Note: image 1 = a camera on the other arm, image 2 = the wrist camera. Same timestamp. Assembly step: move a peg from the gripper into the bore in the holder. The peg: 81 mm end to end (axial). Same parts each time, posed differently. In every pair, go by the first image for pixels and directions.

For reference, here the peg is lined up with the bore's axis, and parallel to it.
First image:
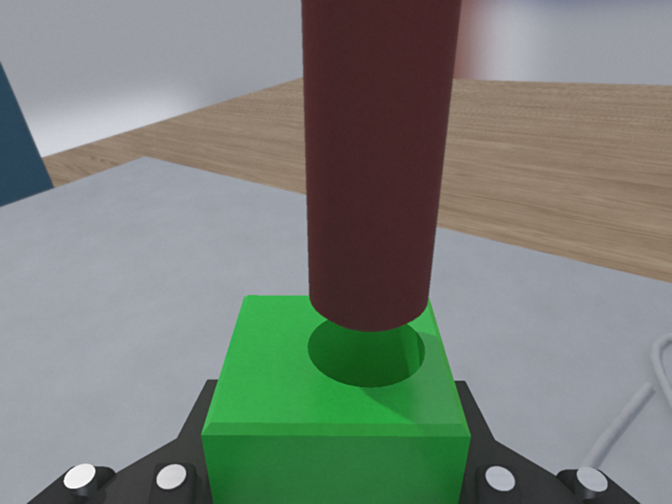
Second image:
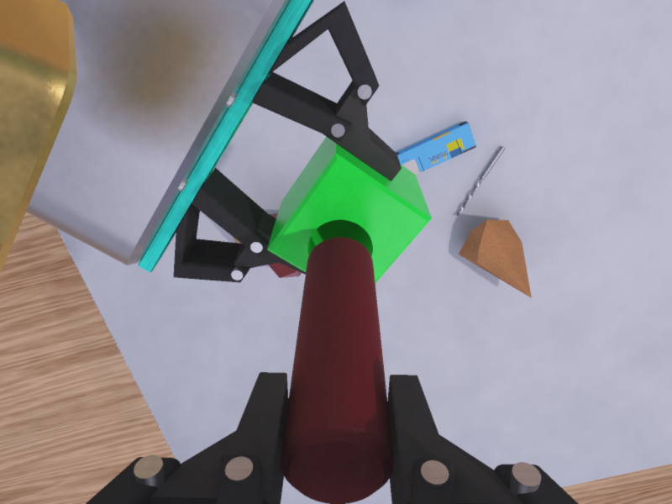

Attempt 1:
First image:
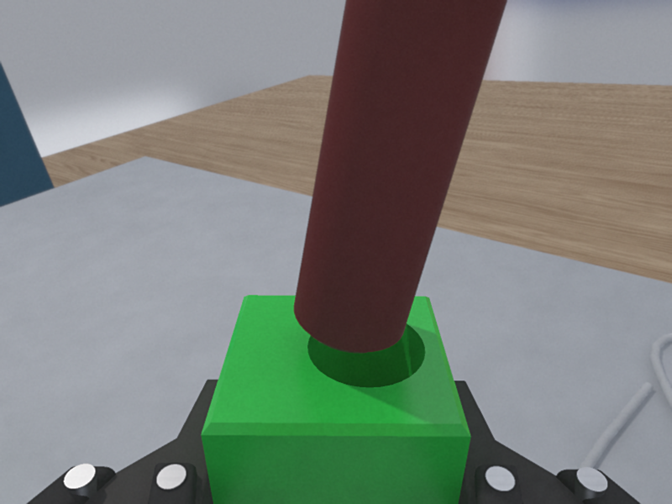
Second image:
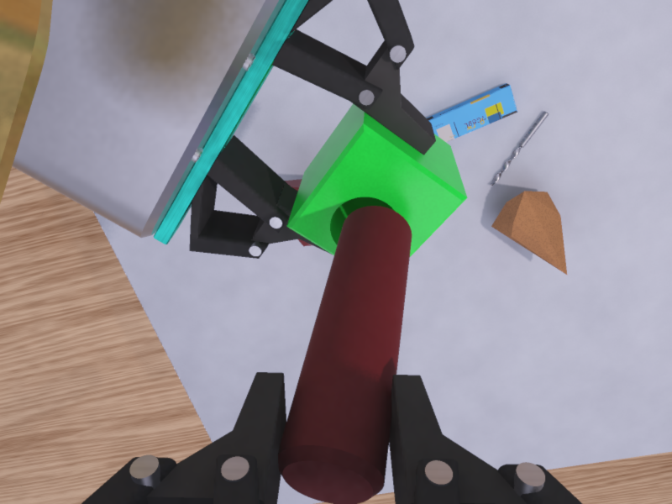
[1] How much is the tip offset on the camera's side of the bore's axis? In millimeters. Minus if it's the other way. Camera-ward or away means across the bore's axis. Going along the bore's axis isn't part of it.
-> -2.1
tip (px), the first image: (347, 322)
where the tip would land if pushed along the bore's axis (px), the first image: (347, 338)

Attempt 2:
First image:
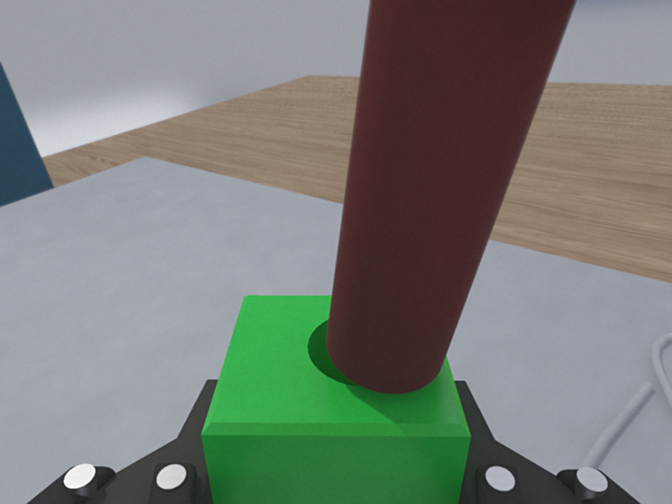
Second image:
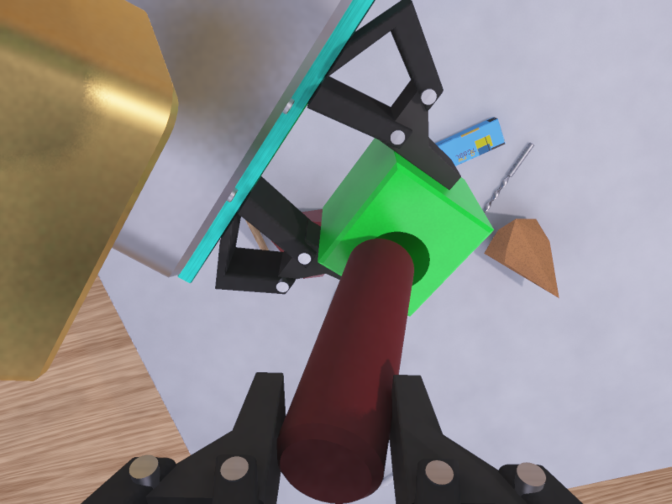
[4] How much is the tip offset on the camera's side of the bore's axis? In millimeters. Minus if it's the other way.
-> 3.6
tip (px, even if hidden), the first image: (383, 350)
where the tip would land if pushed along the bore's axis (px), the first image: (382, 358)
